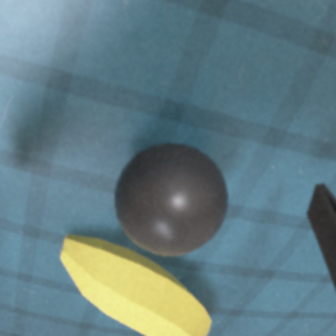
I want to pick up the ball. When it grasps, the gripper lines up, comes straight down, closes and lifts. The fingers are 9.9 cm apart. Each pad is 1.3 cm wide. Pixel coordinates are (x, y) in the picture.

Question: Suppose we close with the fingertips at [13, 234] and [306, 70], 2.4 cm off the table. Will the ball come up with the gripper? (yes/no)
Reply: no
